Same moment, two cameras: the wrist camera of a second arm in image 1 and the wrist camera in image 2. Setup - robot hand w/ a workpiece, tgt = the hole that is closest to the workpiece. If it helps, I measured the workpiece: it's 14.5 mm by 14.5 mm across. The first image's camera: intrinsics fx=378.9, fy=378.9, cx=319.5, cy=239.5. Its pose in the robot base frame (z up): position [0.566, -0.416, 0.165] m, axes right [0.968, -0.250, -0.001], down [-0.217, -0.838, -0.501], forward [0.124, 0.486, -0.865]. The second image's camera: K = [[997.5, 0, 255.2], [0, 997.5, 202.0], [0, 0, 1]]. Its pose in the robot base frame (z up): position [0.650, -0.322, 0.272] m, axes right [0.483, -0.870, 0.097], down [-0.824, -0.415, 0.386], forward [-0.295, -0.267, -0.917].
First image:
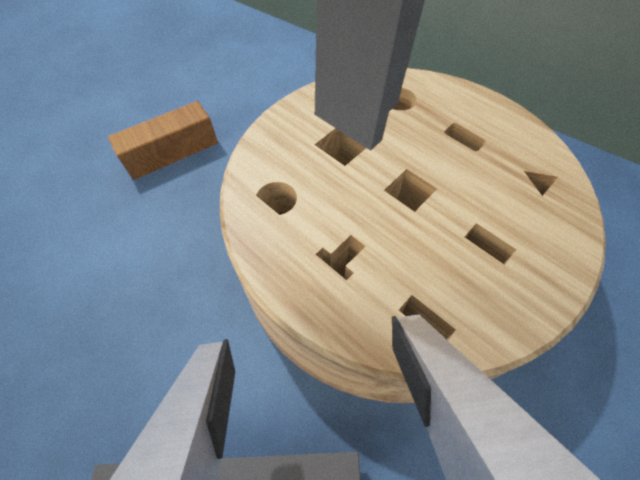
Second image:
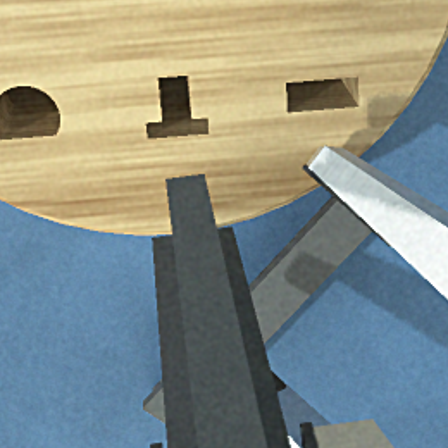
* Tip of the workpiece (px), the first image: (363, 115)
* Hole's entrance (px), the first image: (344, 253)
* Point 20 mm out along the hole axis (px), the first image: (348, 222)
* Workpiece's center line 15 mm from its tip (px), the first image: (375, 47)
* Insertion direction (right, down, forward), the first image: [0.00, 0.50, 0.87]
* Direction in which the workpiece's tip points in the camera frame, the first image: [-0.03, 0.50, 0.87]
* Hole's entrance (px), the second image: (175, 106)
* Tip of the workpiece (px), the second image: (189, 213)
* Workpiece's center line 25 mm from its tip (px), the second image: (200, 274)
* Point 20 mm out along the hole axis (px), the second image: (177, 134)
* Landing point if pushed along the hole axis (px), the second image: (180, 108)
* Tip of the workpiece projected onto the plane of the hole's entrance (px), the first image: (346, 255)
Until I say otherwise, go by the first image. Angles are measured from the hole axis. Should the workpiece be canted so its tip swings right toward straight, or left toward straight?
Right
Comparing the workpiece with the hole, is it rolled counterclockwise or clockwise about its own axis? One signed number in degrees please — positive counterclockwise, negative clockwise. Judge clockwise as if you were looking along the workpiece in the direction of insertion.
+2
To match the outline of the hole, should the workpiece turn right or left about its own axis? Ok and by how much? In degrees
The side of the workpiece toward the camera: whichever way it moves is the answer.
2 degrees left
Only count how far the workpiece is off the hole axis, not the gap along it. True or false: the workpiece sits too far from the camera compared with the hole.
False
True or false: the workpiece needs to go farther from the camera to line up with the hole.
True
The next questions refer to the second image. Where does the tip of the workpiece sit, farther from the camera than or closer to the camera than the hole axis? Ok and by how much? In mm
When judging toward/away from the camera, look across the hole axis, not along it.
0.4 mm farther
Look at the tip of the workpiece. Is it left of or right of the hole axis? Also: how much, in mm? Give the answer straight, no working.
1.0 mm right
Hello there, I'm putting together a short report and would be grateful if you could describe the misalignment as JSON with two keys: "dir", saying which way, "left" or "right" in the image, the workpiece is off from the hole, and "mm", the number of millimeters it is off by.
{"dir": "right", "mm": 1.0}
